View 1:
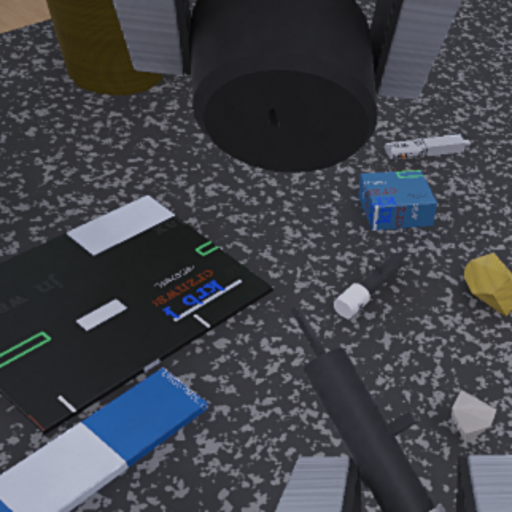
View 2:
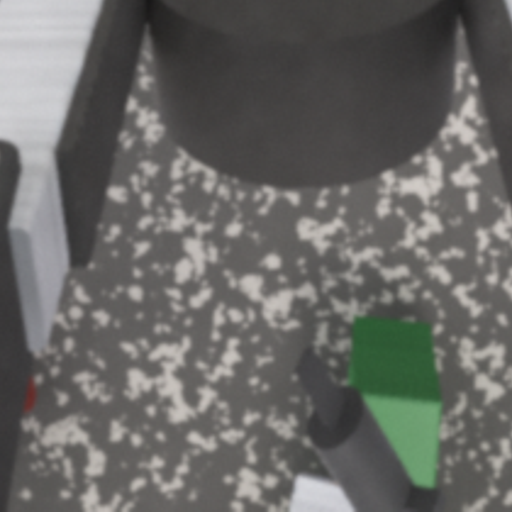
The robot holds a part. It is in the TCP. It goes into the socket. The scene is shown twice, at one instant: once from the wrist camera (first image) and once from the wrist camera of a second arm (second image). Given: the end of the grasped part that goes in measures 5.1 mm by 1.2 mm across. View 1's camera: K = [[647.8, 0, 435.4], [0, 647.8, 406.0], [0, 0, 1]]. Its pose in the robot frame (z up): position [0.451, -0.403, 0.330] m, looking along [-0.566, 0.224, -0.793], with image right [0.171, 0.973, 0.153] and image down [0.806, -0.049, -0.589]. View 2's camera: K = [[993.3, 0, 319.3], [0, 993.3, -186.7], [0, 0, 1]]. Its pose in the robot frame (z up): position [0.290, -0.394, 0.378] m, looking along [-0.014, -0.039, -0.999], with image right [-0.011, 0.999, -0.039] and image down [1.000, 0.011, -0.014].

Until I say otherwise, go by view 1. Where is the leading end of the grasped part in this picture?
[296, 310]
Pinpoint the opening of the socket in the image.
[272, 118]
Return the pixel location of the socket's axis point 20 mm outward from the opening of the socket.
[277, 208]
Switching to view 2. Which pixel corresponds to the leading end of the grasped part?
[301, 361]
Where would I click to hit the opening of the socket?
[278, 106]
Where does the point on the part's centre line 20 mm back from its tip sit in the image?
[361, 458]
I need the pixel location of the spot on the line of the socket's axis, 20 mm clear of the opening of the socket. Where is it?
[281, 230]
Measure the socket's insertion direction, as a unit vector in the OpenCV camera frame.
[-0.01, -0.92, -0.38]
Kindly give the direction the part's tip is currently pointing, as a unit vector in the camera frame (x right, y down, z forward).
[-0.42, -0.86, -0.29]
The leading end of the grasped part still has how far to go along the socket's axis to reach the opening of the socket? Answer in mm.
42 mm
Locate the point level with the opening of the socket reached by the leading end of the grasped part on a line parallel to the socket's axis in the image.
[297, 116]
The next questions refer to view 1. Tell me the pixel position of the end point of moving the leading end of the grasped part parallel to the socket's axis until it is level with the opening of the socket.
[285, 113]
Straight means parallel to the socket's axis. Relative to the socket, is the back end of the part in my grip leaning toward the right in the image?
Yes
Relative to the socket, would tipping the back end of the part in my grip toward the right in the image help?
No
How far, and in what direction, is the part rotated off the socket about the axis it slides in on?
12 degrees counterclockwise
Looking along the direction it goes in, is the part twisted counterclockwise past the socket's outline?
Yes.
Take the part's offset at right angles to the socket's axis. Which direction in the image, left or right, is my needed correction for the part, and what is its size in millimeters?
Left, 3 mm
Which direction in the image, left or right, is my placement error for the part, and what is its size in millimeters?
Right, 3 mm
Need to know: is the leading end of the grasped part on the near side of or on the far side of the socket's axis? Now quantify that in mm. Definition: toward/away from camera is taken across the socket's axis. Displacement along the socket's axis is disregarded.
2 mm to the near side
